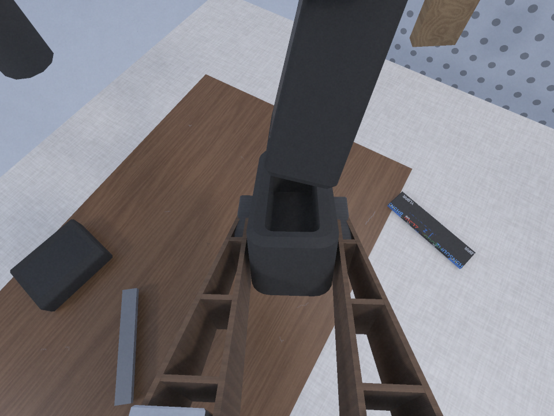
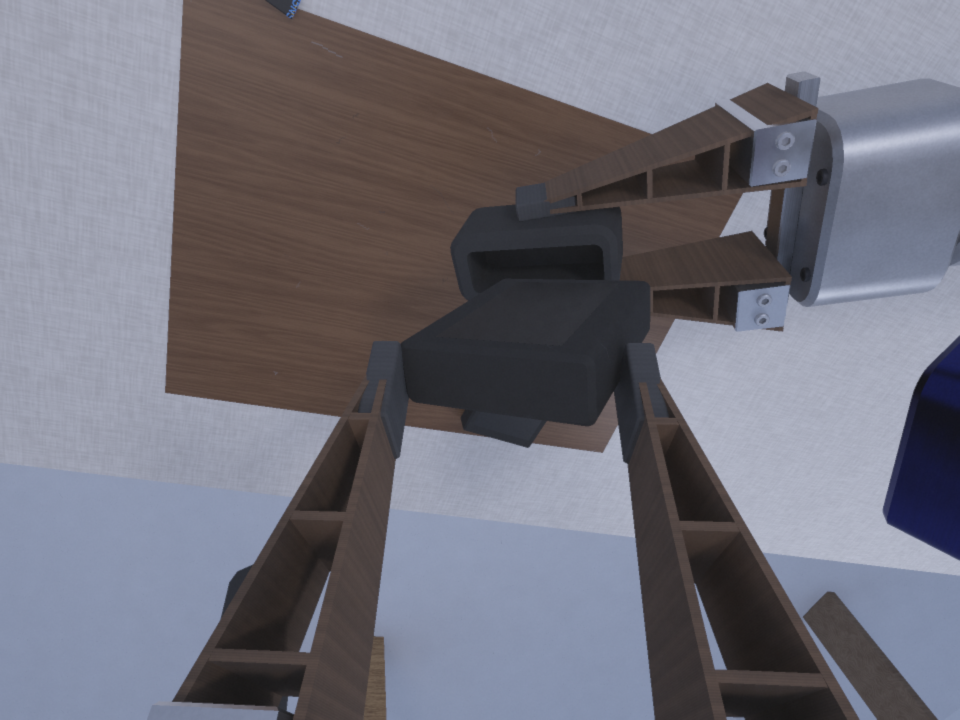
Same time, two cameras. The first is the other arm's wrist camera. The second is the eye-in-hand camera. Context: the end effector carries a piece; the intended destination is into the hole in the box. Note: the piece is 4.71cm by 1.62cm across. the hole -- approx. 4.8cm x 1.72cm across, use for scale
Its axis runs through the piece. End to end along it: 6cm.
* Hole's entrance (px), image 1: (292, 185)
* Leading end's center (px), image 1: (296, 147)
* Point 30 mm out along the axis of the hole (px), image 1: (294, 104)
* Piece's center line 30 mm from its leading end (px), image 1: (332, 23)
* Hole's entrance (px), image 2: (534, 270)
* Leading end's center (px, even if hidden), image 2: (572, 304)
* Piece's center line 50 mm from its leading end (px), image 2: (506, 366)
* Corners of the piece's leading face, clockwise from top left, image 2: (505, 281), (646, 284), (646, 329), (508, 321)
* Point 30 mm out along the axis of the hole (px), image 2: (516, 317)
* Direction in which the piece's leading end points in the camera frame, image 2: [0.45, -0.37, 0.81]
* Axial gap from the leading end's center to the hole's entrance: 24.6 mm
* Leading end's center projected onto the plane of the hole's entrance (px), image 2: (581, 266)
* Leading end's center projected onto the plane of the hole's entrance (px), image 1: (294, 215)
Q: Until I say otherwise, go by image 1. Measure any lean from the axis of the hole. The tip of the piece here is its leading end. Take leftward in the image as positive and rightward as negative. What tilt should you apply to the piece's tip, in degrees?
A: -15°
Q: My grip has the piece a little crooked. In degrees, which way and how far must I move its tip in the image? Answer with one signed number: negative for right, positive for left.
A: -15°
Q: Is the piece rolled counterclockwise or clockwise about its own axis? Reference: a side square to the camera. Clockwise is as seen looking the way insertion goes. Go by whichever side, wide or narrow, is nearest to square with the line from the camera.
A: Counterclockwise
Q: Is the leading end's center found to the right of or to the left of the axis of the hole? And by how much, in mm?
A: Right, 0.9 mm
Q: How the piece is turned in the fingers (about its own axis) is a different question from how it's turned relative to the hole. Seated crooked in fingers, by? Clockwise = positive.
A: -6°
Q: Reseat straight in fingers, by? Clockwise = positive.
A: +6°
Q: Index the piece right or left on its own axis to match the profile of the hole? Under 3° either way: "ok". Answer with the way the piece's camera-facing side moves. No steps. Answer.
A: ok
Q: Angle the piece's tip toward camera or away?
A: away
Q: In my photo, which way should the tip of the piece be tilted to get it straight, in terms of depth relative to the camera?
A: Away from the camera
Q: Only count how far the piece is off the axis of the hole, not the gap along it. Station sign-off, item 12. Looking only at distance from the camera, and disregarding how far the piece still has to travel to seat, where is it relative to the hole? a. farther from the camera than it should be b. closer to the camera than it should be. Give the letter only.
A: b
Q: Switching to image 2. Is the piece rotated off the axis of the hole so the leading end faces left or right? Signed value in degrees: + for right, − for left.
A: +14
